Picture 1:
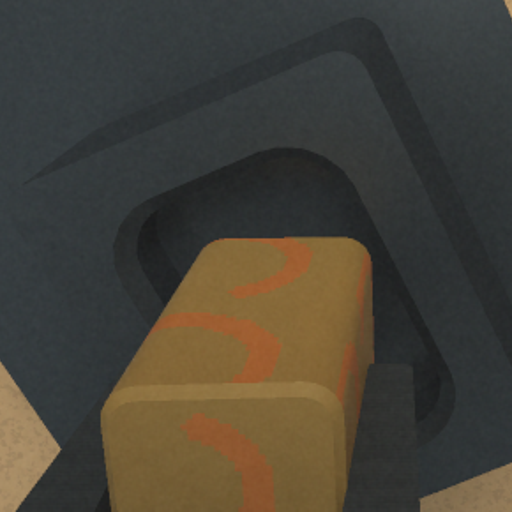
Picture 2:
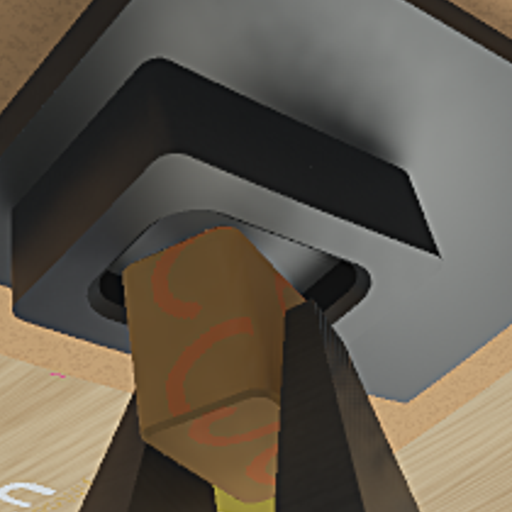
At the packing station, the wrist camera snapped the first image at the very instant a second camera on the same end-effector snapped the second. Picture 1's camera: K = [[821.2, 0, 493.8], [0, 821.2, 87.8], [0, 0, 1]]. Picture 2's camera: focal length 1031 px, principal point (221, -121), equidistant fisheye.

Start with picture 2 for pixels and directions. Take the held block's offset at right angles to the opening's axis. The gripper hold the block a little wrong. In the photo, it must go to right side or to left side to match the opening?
Right side
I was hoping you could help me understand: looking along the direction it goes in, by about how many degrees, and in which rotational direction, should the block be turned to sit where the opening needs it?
24° counterclockwise
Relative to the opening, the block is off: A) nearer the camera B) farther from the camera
A
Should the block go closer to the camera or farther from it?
Farther
